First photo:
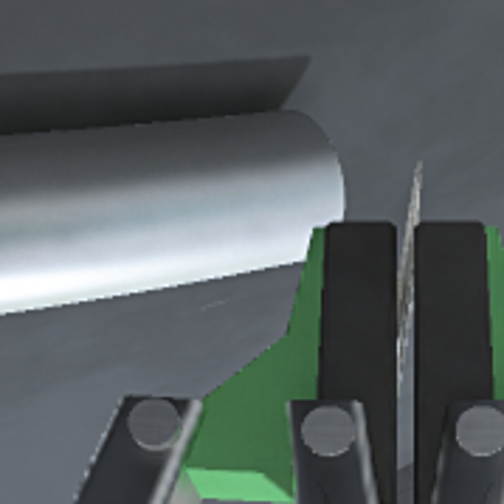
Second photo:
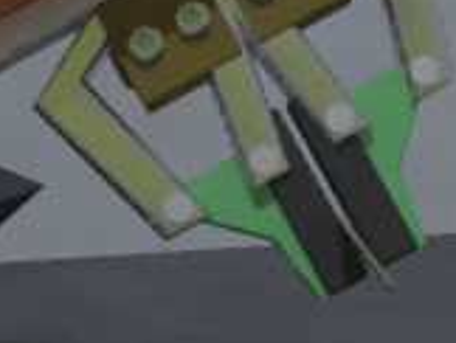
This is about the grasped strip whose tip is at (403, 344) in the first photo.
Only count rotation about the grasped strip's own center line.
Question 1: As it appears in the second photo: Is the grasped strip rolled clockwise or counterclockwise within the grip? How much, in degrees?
counterclockwise, 8°
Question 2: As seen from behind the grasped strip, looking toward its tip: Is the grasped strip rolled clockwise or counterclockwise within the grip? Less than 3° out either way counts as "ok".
clockwise
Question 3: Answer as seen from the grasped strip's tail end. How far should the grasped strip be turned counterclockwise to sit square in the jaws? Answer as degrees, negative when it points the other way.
8
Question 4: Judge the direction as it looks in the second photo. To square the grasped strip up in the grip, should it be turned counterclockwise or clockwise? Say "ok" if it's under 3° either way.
clockwise
